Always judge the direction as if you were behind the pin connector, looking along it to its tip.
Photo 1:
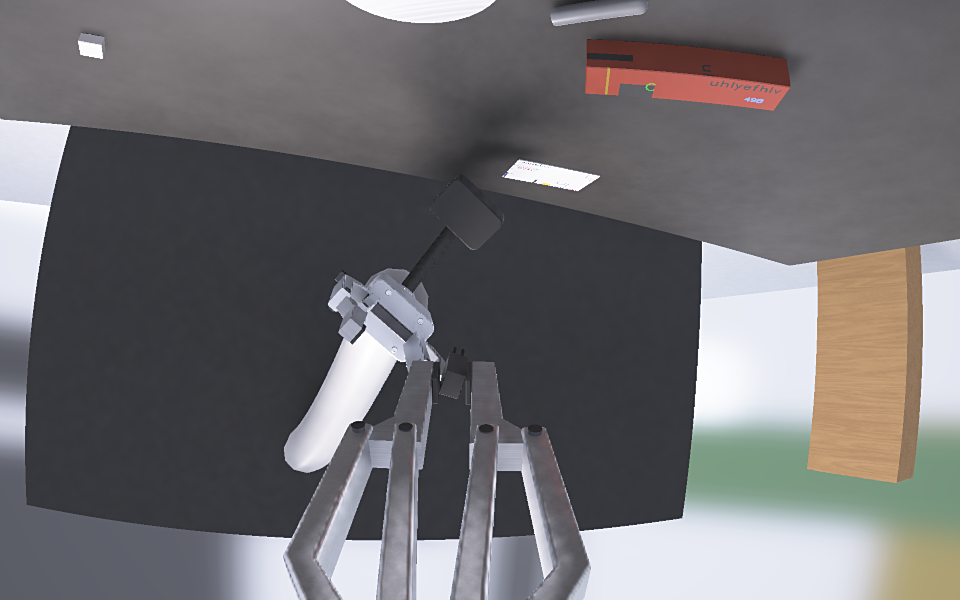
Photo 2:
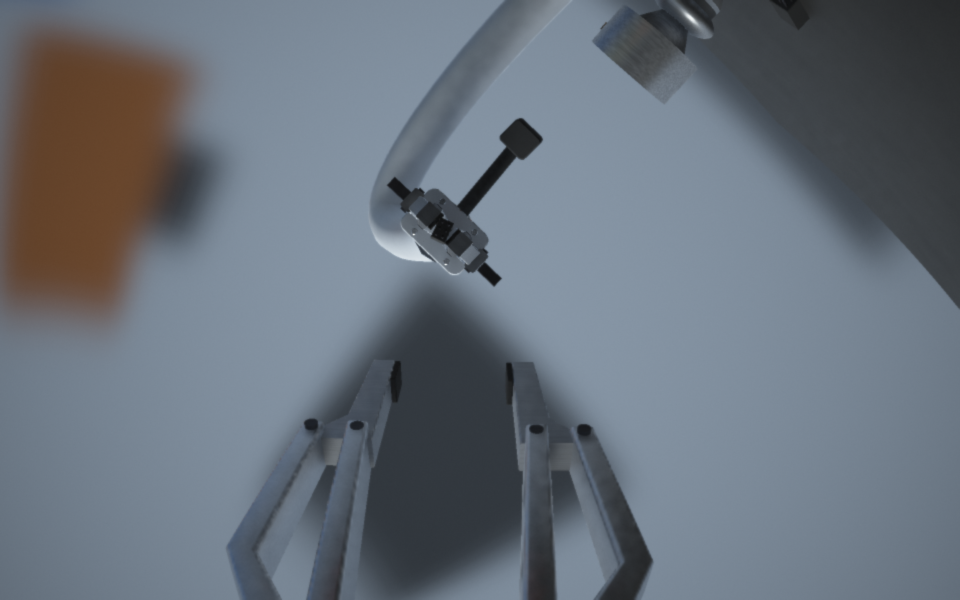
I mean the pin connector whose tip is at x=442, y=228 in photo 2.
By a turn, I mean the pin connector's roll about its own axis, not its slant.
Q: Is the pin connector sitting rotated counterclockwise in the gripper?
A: No
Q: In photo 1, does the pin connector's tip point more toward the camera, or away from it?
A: Away
